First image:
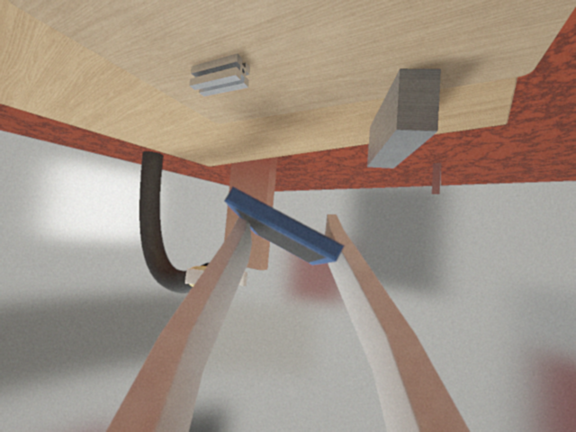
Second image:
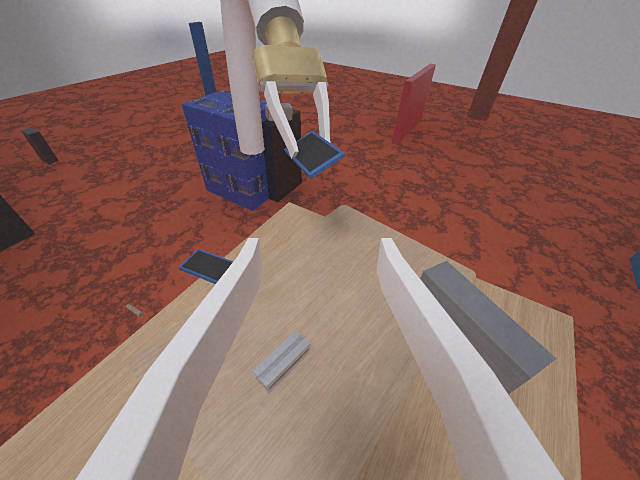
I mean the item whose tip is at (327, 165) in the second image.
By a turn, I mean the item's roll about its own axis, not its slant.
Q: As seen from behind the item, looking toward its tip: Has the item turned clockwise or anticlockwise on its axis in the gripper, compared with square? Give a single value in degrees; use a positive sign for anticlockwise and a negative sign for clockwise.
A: -28
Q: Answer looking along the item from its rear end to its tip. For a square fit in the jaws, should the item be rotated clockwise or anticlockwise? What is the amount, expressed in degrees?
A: anticlockwise, 28°
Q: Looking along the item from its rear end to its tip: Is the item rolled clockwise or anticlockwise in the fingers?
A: clockwise
